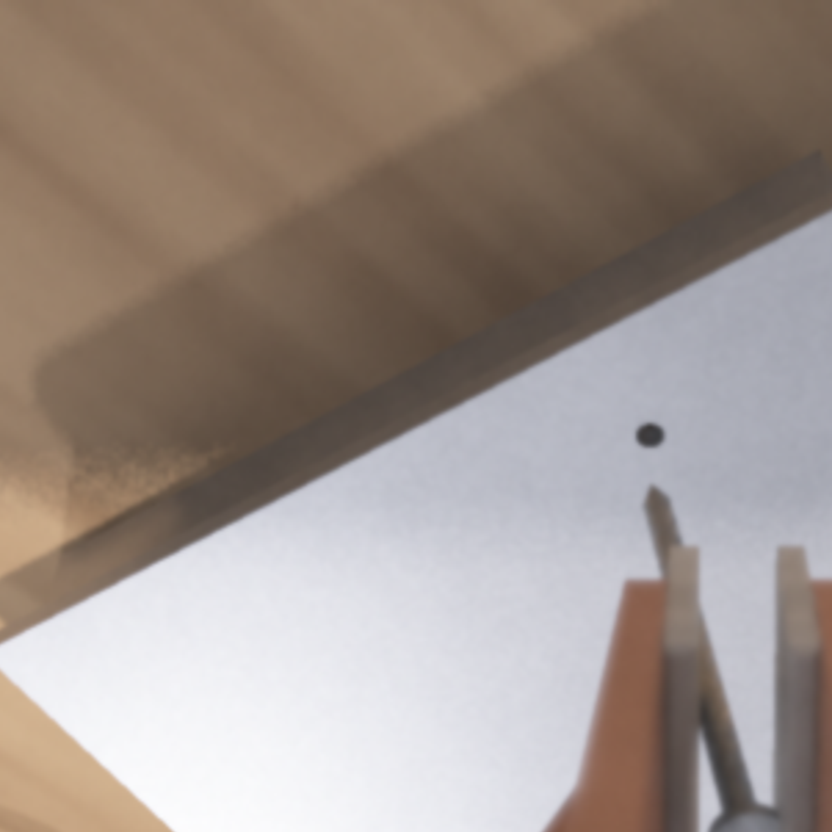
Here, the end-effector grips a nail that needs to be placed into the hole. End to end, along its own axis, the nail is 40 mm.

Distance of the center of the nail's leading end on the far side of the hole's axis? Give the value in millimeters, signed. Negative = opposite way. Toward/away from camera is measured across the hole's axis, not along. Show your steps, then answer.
Tip at [652, 485], hole at [650, 435]
Gap along the axis ≈ 28.7 mm
Pushed straight in, it lands at [648, 254]
Its miss has a component of 180.8 px closer to the camera
Scale that way ≈ 11.12 px/mm
Offset = 180.8 / 11.12 = 16.3 mm
Answer: -16.3
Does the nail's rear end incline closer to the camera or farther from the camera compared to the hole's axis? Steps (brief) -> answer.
Tip at [652, 485]
30 mm back along its center line: [720, 738]
If it were straight, that would be at [656, 814]
The difference has a component of 67.4 px closer to the camera
At about 13.25 px/mm, that's 67.4 / 13.25 = 5.1 mm
Its rear end leans asin(5.1 / 30) = 10° that way, so its tip points farther from the camera
Answer: closer
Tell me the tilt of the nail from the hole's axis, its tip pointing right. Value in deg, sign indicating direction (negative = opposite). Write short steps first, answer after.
Tip at [652, 485]
30 mm back along its center line: [720, 738]
If it were straight, that would be at [656, 814]
The difference has a component of 64.1 px right
At about 18.49 px/mm, that's 64.1 / 18.49 = 3.5 mm
Its rear end leans asin(3.5 / 30) = 7° that way, so its tip points left
Answer: -7
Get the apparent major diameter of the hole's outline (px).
30
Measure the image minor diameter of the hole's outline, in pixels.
25
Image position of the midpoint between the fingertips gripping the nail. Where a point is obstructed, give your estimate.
[736, 712]
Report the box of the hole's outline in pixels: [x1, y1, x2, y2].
[635, 423, 665, 448]
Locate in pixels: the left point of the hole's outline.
[635, 436]
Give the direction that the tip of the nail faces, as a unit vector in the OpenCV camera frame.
[-0.12, -0.57, 0.82]
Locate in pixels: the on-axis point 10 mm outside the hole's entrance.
[651, 512]
